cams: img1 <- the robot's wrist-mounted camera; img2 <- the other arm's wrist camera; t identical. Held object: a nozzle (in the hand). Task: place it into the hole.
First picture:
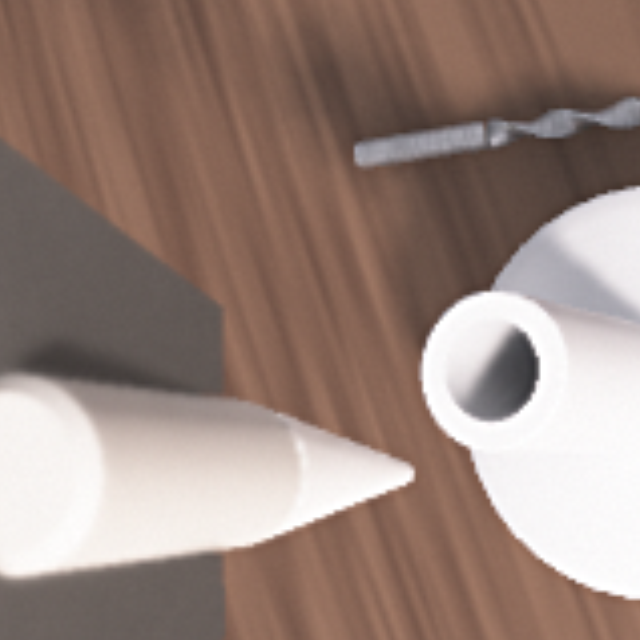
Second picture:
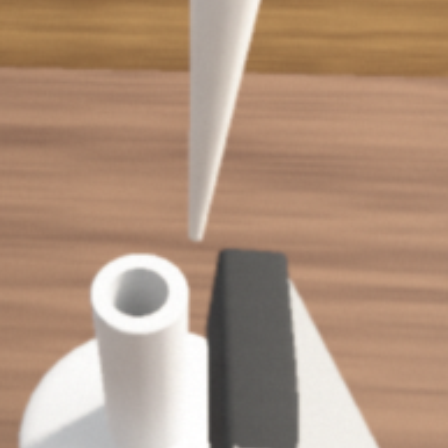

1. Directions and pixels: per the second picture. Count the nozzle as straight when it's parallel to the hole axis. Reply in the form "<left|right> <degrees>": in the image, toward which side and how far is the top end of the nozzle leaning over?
right 5
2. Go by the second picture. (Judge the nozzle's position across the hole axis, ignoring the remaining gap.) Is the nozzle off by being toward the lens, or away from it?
Toward the lens, 5 mm.
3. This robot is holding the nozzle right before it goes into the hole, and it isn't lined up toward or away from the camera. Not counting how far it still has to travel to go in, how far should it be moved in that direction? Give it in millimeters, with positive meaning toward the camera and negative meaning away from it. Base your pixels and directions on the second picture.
-5 mm
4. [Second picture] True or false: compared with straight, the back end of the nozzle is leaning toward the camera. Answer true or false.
false
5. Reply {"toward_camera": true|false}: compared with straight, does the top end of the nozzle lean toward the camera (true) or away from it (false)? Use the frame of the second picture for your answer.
{"toward_camera": false}
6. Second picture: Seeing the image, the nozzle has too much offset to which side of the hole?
The right
